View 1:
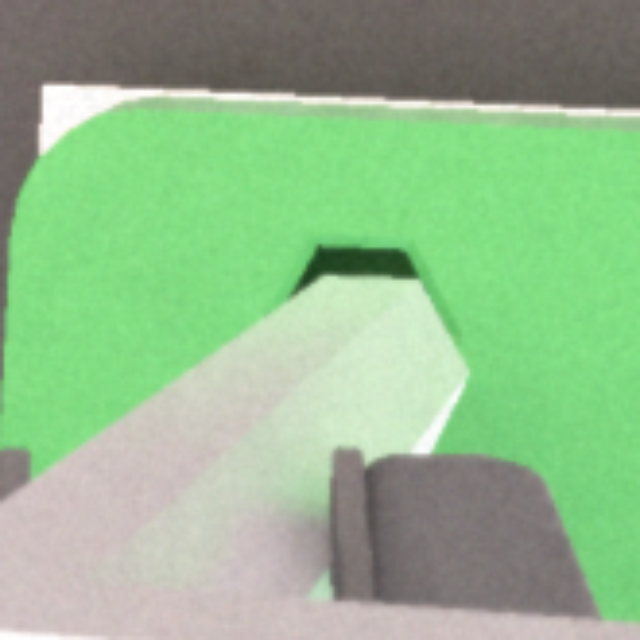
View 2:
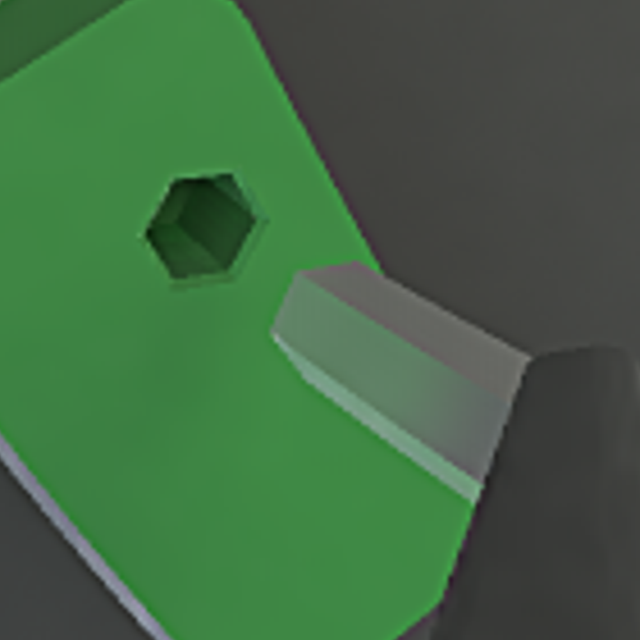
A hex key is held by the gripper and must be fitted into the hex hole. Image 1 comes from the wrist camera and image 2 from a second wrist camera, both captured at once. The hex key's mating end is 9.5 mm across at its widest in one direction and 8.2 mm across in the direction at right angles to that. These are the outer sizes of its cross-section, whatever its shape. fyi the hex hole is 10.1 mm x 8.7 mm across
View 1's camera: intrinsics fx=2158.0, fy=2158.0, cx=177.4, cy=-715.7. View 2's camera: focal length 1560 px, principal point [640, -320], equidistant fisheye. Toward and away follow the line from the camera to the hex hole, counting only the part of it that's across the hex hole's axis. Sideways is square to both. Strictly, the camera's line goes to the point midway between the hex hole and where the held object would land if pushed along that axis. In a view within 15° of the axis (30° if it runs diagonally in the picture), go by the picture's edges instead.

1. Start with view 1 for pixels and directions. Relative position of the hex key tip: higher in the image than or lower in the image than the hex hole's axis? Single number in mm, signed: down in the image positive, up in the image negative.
-1
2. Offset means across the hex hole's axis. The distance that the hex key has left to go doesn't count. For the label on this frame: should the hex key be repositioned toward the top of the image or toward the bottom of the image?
Bottom
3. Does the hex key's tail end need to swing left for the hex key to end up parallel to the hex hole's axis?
No
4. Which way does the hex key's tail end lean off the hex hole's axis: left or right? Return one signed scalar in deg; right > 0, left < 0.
-10
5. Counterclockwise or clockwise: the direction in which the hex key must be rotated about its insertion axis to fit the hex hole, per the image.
clockwise
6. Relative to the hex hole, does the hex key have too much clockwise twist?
No.
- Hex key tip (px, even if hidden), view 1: [375, 366]
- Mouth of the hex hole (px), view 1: [360, 332]
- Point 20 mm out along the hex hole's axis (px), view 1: [360, 401]
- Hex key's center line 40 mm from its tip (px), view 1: [167, 579]
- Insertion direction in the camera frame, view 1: [0.08, 0.30, 0.95]
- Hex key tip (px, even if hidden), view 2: [327, 318]
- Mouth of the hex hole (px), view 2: [205, 229]
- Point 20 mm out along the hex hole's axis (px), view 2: [330, 335]
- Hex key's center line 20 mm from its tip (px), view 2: [467, 409]
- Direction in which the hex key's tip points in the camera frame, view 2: [-0.59, 0.07, 0.81]
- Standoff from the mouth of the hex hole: 17 mm
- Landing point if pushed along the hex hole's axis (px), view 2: [220, 228]
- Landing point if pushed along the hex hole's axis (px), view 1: [373, 311]
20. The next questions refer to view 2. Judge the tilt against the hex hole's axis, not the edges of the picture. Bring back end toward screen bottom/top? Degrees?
Toward screen bottom, 3°
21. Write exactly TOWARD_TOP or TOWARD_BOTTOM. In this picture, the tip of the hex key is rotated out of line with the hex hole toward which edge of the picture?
TOWARD_BOTTOM
